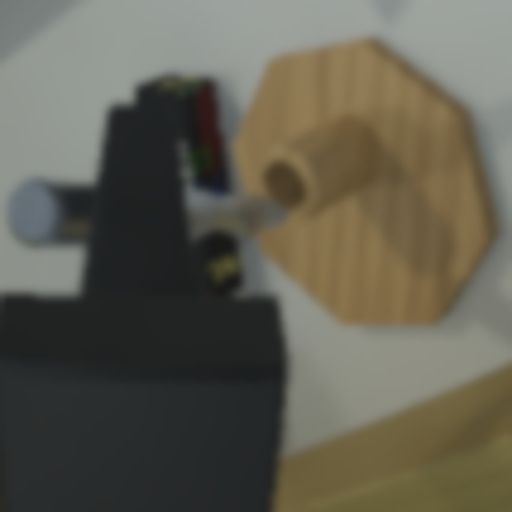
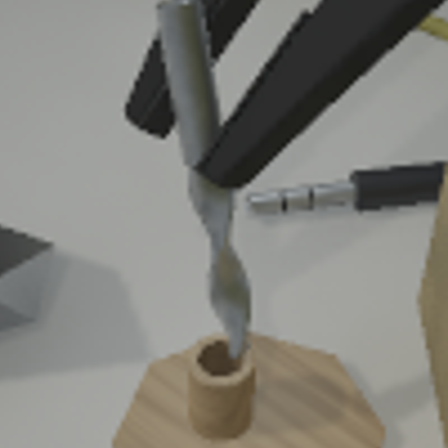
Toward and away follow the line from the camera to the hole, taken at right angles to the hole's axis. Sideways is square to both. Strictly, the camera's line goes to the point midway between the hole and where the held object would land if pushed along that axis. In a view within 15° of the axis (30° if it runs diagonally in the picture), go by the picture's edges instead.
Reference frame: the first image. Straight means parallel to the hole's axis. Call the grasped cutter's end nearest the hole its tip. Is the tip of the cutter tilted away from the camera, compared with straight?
Yes
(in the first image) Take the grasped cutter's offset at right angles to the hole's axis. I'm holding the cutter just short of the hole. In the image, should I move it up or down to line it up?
up
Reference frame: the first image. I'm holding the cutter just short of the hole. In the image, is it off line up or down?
down
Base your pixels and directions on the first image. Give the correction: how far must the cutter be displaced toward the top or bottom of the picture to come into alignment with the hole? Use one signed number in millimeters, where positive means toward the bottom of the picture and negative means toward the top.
-3.8 mm
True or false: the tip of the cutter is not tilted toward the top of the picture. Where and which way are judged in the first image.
True
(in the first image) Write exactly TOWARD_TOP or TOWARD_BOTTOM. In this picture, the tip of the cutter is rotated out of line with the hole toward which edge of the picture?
TOWARD_BOTTOM
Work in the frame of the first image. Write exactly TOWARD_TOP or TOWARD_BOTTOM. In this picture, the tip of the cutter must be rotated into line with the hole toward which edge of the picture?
TOWARD_TOP
